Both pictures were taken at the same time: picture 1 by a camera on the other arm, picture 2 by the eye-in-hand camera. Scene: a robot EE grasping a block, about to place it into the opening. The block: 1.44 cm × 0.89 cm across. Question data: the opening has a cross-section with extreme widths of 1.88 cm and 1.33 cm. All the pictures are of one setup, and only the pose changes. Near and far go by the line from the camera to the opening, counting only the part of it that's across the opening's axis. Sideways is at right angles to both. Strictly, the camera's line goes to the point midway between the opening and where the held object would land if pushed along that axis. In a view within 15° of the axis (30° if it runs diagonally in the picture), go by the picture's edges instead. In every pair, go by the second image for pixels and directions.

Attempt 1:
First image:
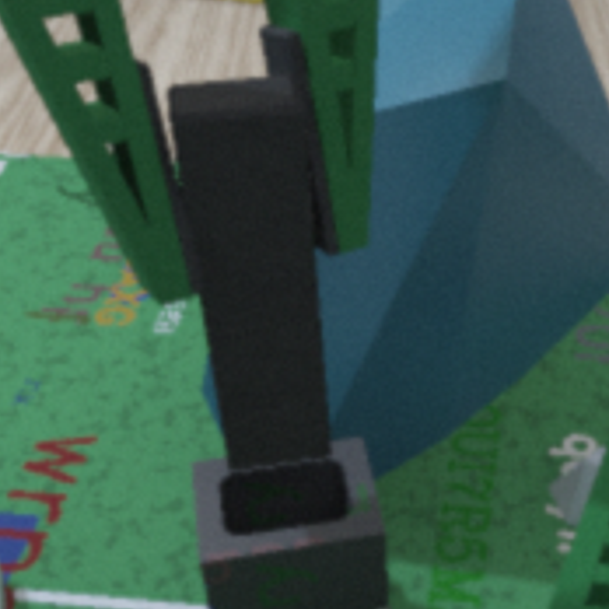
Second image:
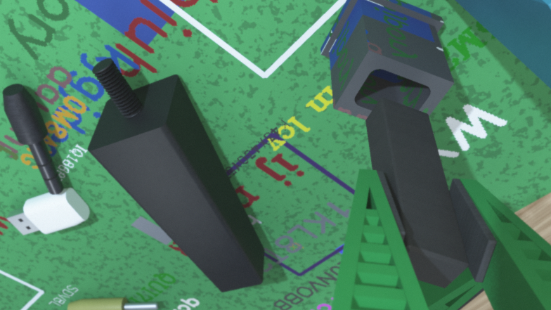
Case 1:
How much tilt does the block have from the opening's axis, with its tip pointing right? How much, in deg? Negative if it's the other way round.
0
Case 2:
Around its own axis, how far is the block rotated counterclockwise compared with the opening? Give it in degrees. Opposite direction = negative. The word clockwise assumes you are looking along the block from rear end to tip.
0
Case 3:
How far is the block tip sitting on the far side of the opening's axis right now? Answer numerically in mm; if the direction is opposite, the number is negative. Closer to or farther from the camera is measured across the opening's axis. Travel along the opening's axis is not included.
0
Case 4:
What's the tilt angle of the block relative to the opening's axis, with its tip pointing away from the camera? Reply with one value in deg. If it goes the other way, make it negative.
0
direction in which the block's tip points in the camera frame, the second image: [0.08, -0.69, 0.72]

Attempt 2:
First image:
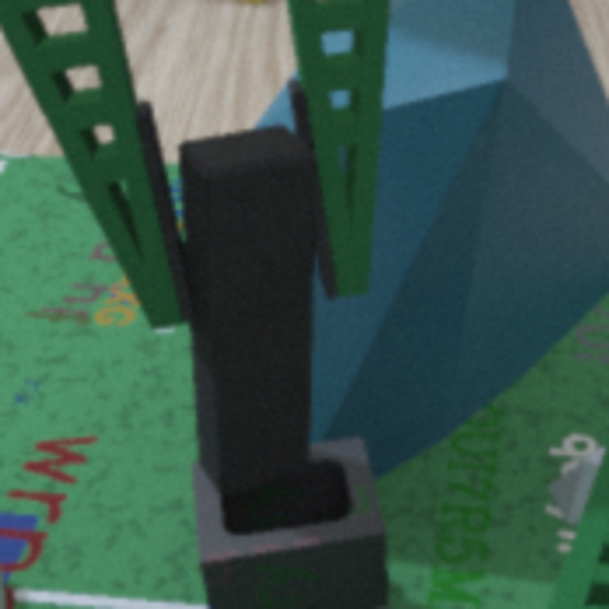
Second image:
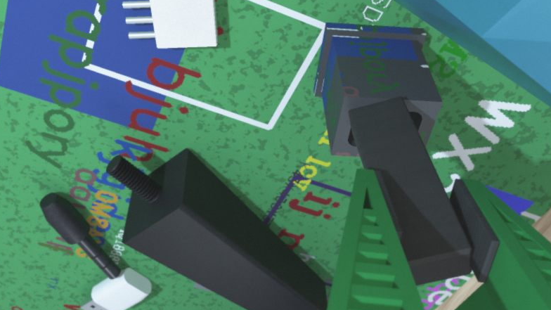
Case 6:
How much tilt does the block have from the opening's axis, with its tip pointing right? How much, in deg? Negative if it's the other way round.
-5
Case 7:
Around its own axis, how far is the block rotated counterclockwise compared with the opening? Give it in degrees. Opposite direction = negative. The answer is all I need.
19
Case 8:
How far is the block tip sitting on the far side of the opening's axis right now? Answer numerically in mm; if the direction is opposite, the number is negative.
-7
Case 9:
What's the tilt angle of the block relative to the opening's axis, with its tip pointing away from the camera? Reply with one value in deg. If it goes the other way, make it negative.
-3
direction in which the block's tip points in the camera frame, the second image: [-0.06, -0.70, 0.71]

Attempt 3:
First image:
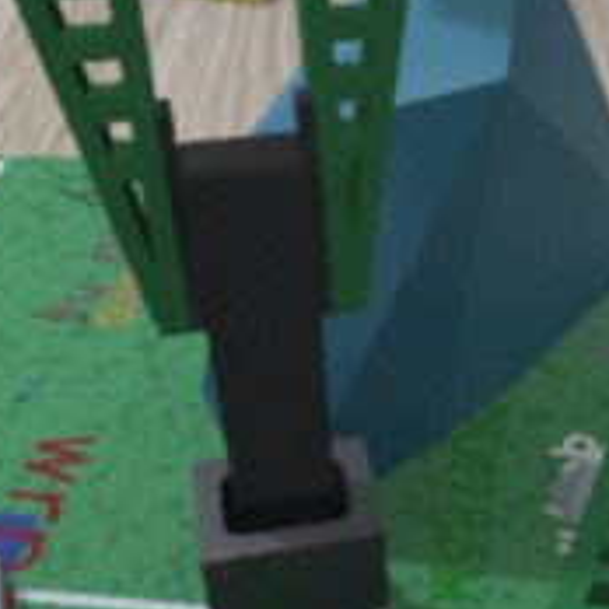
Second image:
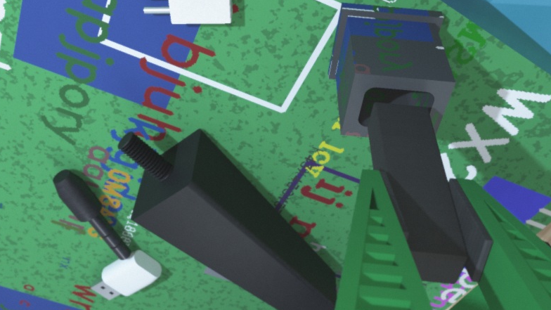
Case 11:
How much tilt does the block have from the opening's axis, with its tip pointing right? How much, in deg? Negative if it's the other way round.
0
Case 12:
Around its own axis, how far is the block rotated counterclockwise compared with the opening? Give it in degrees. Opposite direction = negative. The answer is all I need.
0
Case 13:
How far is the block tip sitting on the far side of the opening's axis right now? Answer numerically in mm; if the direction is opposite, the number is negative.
0
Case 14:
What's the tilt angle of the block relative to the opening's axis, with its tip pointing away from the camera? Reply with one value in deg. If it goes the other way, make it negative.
0
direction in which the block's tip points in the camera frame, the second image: [0.09, -0.69, 0.72]

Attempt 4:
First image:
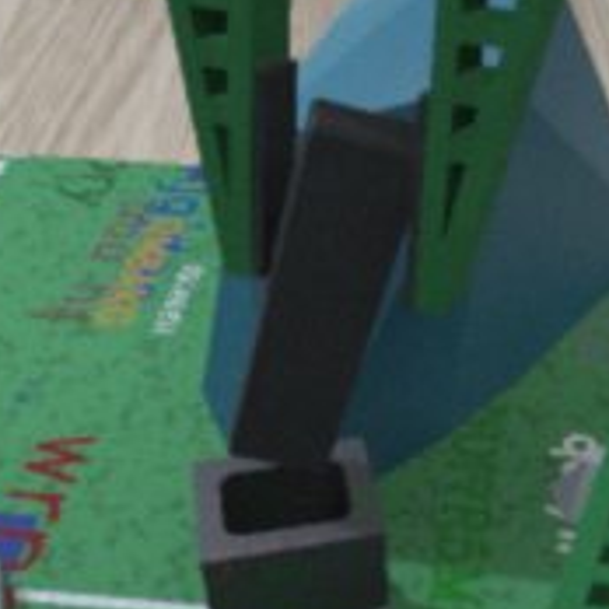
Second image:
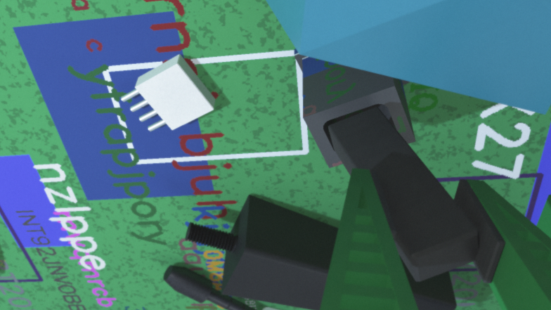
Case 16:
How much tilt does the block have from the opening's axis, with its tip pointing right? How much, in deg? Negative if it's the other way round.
-17
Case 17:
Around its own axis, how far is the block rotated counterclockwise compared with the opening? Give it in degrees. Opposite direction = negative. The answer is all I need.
-9
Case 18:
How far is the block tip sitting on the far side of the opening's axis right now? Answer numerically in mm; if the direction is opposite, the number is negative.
-5
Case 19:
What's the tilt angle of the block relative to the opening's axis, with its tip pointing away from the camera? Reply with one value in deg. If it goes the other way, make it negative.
3
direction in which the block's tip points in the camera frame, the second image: [-0.19, -0.59, 0.79]

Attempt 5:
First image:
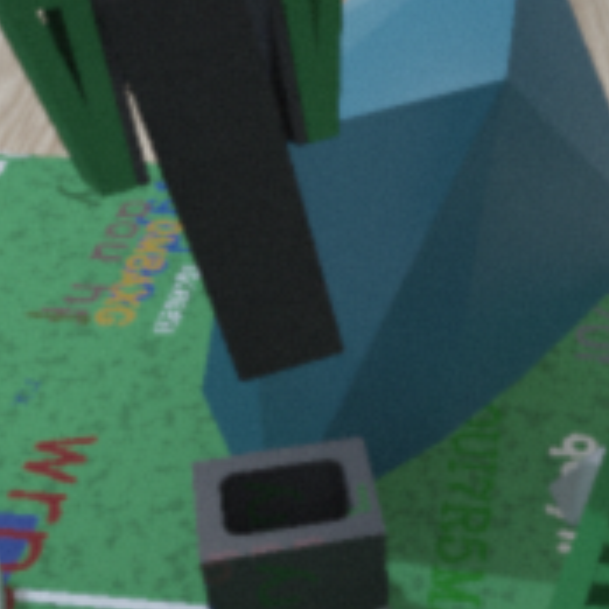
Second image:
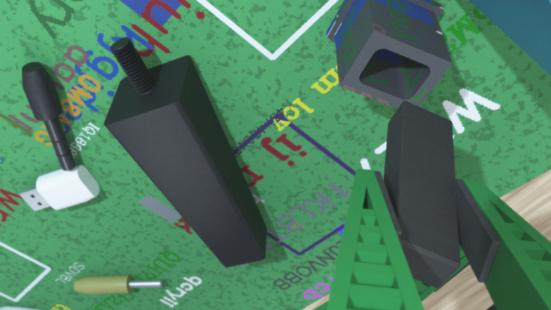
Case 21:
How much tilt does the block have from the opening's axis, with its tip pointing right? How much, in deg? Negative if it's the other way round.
8
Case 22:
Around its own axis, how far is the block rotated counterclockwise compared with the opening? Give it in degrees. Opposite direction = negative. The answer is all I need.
3
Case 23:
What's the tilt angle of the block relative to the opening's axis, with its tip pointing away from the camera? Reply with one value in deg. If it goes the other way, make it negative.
5
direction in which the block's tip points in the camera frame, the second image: [0.24, -0.64, 0.72]

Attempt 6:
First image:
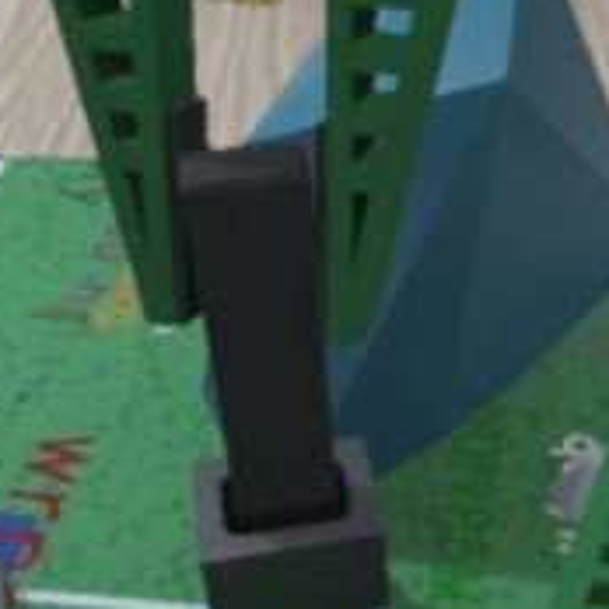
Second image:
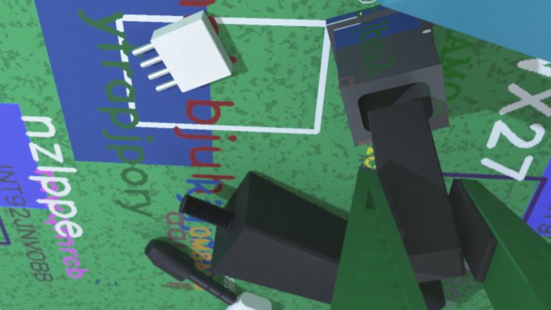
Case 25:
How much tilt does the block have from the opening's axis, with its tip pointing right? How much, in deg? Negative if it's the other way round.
0
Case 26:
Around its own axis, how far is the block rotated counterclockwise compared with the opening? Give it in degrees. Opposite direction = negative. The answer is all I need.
0
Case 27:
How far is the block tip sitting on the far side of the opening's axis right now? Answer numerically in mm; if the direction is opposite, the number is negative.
1
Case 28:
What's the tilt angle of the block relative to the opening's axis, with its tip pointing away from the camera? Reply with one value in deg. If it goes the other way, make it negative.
0
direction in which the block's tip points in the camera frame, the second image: [0.09, -0.69, 0.72]
